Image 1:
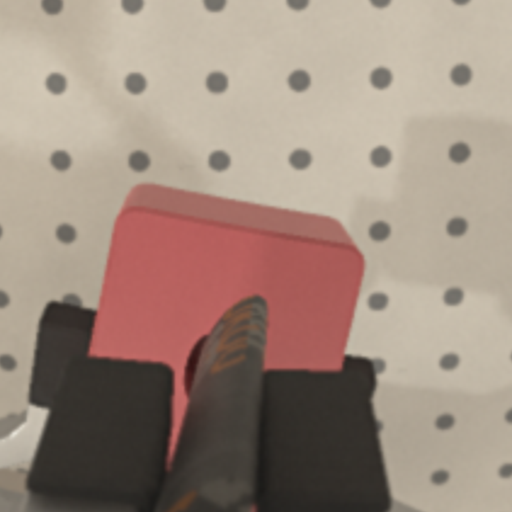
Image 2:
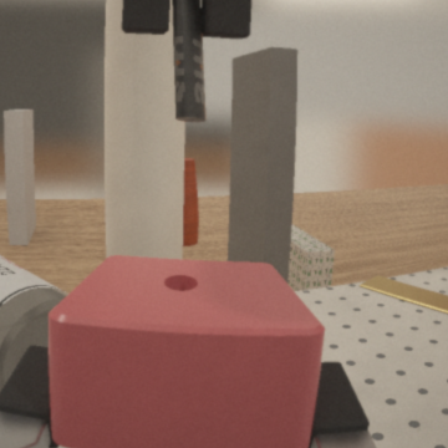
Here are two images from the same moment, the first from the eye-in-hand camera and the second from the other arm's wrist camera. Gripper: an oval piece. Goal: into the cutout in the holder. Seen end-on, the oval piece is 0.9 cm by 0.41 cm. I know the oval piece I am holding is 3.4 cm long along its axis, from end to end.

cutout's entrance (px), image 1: (204, 370)
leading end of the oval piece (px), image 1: (234, 336)
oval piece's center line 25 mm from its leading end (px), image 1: (210, 463)
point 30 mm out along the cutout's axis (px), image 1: (204, 494)
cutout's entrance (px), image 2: (181, 282)
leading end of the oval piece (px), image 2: (191, 119)
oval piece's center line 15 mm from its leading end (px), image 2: (188, 32)
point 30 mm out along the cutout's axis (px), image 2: (192, 66)
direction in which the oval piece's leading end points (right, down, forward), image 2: [0.04, 1.00, -0.05]
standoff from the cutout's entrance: 24 mm
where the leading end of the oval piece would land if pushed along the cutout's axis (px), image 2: (183, 264)
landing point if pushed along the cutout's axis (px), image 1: (228, 266)
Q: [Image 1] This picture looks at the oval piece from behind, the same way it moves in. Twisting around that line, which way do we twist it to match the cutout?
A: Counterclockwise.
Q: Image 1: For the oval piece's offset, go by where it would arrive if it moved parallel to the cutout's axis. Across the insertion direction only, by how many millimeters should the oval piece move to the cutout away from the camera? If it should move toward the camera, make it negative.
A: +13 mm
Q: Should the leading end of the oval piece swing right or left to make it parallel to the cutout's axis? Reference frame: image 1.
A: left
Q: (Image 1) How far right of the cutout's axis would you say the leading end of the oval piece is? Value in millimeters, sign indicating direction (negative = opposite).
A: +3
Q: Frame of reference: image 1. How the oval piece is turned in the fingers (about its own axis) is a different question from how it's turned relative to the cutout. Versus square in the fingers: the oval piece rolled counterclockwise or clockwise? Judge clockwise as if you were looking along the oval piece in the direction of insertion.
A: clockwise
